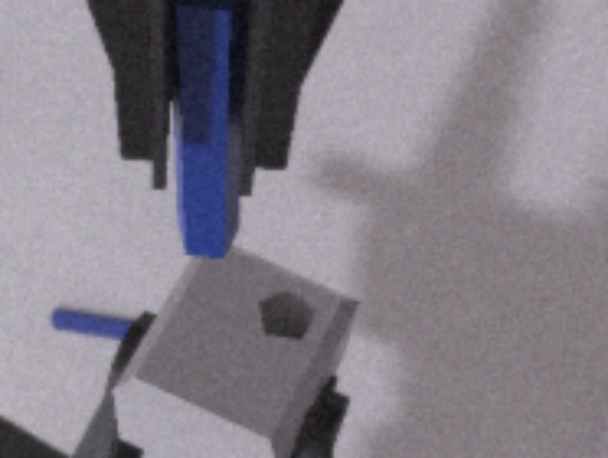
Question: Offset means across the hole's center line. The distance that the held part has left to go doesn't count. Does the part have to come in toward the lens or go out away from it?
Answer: out
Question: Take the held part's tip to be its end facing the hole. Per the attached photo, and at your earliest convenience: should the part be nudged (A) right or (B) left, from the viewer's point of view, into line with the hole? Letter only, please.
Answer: A
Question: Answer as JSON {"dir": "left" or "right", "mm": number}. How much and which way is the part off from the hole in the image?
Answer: {"dir": "left", "mm": 11}
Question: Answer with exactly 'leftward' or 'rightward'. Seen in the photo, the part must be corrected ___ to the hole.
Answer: rightward
